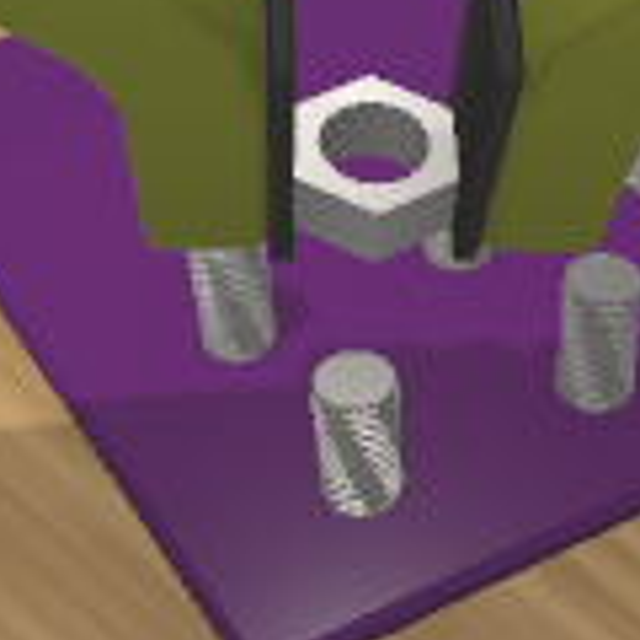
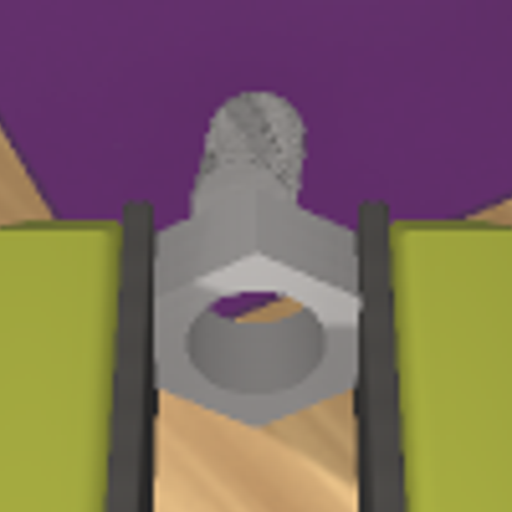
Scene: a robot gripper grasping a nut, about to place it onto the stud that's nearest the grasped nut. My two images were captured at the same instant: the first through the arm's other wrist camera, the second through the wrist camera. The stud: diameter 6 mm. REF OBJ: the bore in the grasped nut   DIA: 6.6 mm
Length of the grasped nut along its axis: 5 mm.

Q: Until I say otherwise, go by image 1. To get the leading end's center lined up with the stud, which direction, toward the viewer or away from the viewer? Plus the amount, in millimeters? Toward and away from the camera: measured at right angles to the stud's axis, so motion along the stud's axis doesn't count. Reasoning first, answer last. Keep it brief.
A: Image 1: leading end at [369, 194], stud at [354, 378]
Image 2: leading end at [255, 273], stud at [242, 210]
Let g be the gap along the axis, d the offset away from image 1's camera, and s the offset to the right in image 1
s ≈ 1.7 mm
In image 1 it looks 11.5 mm out along the axis: 0.72 g + 0.69 d - 0.01 s = 11.5
In image 2 it looks 2.9 mm out along the axis: 0.42 g - 0.89 d - 0.16 s = 2.9
Solving: g = 13.4 mm, d = 2.7 mm
So: toward, 2.7 mm
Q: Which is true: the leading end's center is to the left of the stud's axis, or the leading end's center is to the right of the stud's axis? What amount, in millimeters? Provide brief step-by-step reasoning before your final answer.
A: Leading end at [369, 194], stud at [354, 378]
Gap along the axis ≈ 13.4 mm
Pushed straight on, it lands at [378, 349]
Its miss has a component of 25.7 px to the right
Scale that way ≈ 14.82 px/mm
Offset = 25.7 / 14.82 = 1.7 mm
So: right, 1.7 mm
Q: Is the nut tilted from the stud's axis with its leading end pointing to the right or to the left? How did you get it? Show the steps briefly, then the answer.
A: Leading end at [369, 194]
10 mm back along its center line: [378, 87]
If it were straight, that would be at [361, 60]
The difference has a component of 15.3 px to the right
At about 17.65 px/mm, that's 15.3 / 17.65 = 0.9 mm
Its rear end leans asin(0.9 / 10) = 5° that way, so its leading end points to the left
So: left
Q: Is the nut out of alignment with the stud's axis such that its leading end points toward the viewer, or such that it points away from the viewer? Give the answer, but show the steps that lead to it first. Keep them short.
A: If it were straight, the nut would be seen about 53° from end-on
It's seen about 39° from end-on
Its rear end leans 53 - 39 = 14° toward the viewer, so its leading end points away from the viewer
So: away
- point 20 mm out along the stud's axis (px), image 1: [336, 135]
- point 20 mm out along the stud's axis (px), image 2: [206, 387]
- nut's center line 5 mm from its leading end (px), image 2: [256, 342]
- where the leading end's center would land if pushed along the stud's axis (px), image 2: [274, 166]
